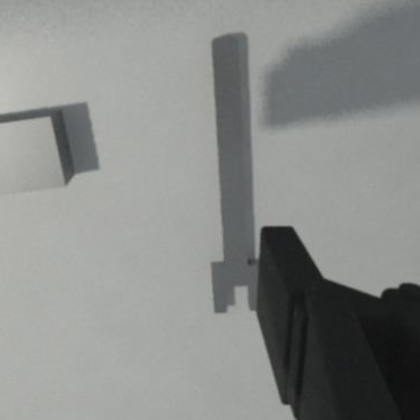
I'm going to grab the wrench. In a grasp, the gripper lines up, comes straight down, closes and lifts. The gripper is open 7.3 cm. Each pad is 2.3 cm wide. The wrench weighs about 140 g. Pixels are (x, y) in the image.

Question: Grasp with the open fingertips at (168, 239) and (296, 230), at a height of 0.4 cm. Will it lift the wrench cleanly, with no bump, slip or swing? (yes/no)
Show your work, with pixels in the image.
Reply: Way in: clear.
The fingers overlap it by 0.4 cm from their tips.
Width at the pads: 1.2 cm
Once gripped, the pads press on it head-on.
Weight: about 140 g
Center of mass: (232, 196), 2.4 cm horizontally from the middle of where it's gripped
The pads can hold that.
Answer: yes
